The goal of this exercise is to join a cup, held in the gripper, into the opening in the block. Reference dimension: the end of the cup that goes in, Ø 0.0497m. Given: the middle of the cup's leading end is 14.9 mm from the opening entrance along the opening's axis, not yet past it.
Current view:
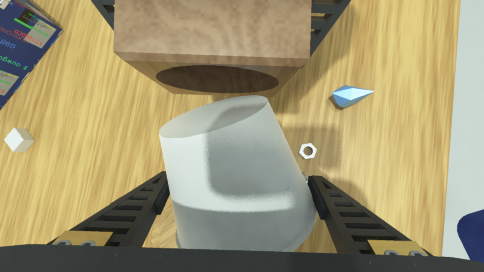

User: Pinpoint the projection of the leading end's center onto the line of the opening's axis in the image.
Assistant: [217, 114]
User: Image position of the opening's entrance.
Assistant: [218, 82]
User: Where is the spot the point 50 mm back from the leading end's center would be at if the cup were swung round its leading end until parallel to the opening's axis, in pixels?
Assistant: [210, 225]
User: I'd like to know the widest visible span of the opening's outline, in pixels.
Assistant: 124 px
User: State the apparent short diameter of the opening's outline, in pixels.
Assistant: 27 px
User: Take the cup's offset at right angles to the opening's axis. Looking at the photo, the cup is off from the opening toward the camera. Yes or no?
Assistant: Yes
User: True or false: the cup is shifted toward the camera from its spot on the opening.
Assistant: True
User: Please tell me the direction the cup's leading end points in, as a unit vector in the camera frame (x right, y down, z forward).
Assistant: [-0.26, -0.90, -0.35]
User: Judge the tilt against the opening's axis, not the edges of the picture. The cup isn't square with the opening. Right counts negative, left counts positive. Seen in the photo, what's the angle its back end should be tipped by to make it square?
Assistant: 19°
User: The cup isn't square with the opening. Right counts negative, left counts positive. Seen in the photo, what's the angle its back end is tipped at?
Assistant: -19°
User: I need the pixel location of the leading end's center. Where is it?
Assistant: [213, 113]
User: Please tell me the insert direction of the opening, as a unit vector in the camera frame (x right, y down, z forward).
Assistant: [0.03, -1.00, 0.00]
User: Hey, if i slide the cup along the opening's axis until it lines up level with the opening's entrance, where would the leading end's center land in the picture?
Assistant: [214, 80]
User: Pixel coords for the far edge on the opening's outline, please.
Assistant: [218, 92]
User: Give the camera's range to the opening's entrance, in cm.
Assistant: 11.8 cm
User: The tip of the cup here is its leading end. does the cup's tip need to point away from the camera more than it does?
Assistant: yes
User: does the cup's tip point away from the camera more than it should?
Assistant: no
